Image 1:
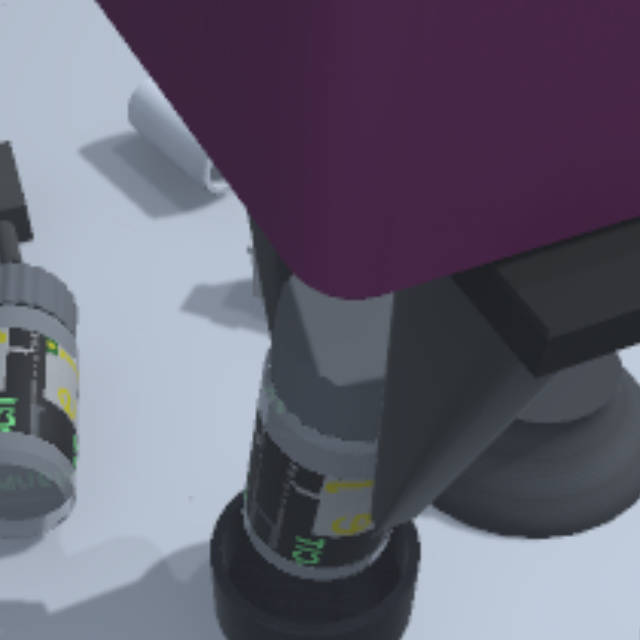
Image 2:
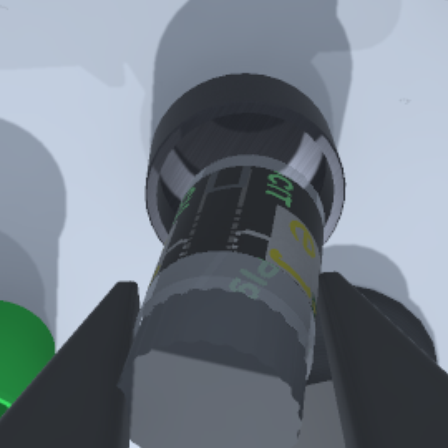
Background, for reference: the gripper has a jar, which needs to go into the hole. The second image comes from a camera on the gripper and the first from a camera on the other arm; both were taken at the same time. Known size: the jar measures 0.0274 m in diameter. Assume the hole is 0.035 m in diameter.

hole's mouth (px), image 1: (314, 546)
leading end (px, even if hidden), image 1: (315, 519)
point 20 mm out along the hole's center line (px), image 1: (316, 476)
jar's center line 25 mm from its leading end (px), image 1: (336, 440)
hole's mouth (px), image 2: (244, 197)
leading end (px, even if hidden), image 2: (252, 214)
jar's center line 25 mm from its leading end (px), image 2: (235, 289)
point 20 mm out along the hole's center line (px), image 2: (249, 246)
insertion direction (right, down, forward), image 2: [0.04, -0.51, 0.86]
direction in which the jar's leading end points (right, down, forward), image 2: [0.20, -0.55, 0.81]
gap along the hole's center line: 6 mm
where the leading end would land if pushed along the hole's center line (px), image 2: (251, 200)
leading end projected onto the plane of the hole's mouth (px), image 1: (315, 540)
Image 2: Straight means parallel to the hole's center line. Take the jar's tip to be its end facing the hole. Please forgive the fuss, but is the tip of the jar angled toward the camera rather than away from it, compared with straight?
Yes
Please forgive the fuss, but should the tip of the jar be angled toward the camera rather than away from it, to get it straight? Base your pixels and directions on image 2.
No
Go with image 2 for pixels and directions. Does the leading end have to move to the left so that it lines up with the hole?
yes
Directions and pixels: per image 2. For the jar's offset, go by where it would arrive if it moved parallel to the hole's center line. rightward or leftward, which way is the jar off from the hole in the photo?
rightward
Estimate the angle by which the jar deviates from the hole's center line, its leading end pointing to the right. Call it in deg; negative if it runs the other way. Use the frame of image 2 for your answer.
+10
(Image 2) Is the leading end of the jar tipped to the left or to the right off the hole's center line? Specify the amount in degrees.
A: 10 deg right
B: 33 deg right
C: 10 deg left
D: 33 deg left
A
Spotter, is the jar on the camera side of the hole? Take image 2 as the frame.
No
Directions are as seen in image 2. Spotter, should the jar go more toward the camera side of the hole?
Yes
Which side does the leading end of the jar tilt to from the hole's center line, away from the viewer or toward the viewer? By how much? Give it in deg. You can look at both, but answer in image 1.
7 deg away
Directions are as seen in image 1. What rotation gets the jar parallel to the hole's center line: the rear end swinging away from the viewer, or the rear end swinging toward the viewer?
away
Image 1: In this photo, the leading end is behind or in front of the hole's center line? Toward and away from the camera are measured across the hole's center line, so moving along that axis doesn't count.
behind
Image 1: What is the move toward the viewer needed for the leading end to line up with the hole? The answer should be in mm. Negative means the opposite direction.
+1
